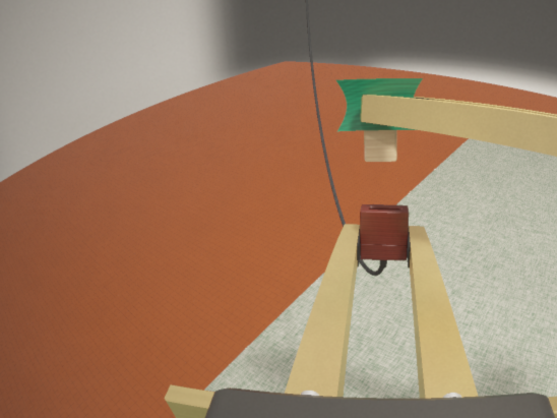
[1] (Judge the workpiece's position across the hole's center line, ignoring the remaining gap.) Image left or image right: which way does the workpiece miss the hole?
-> Image left
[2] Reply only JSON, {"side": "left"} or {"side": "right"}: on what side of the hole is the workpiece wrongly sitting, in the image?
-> {"side": "left"}
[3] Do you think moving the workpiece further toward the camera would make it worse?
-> No
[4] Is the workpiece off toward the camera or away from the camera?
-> away from the camera
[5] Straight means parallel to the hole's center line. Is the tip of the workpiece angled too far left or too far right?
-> Too far right
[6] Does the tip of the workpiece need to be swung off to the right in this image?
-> No.
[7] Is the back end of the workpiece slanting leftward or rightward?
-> It slants leftward.
